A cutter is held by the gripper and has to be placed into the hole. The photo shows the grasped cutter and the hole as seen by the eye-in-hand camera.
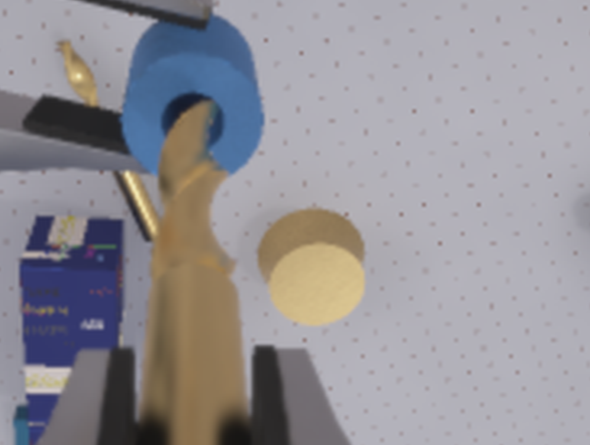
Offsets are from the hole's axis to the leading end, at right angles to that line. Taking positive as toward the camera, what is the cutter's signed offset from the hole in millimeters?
+2 mm
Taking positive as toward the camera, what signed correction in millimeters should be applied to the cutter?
-2 mm
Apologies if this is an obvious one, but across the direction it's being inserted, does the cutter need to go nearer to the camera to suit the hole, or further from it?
further
